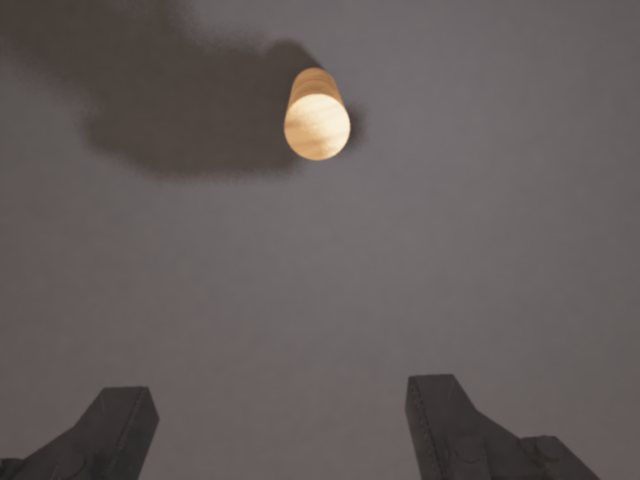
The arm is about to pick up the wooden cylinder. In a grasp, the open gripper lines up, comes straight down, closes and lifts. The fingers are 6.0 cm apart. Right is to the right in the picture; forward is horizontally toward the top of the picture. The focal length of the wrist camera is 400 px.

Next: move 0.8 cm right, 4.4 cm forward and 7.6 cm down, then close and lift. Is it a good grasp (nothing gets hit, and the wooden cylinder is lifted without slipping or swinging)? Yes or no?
Yes

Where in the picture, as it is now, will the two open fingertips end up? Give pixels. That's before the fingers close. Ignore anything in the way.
[223, 133] and [395, 127]

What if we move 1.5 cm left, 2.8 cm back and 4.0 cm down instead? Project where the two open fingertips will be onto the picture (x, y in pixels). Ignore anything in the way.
[166, 361] and [333, 354]

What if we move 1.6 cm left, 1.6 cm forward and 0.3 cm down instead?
[72, 345] and [341, 335]

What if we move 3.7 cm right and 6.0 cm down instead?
[310, 262] and [471, 256]

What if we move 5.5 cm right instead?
[386, 398] and [633, 388]
